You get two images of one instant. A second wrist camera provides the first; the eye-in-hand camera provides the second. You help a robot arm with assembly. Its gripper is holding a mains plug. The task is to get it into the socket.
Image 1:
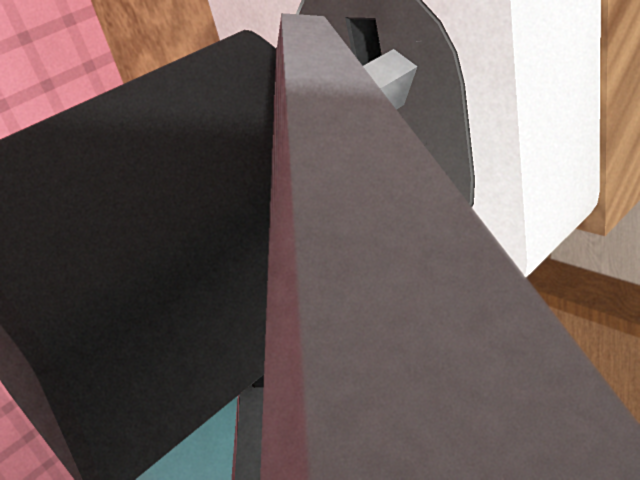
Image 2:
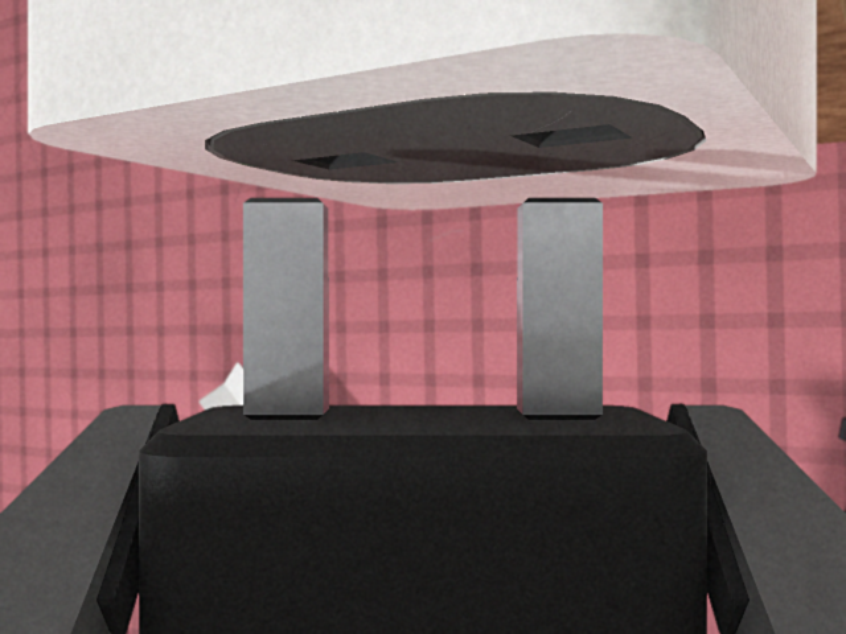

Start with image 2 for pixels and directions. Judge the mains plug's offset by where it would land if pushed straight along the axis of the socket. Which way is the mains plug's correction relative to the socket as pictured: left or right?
Right
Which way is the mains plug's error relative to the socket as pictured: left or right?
Left
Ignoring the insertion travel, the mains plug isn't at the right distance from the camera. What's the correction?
Move it farther from the camera.
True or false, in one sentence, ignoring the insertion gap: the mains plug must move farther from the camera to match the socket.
True, it must move farther from the camera.
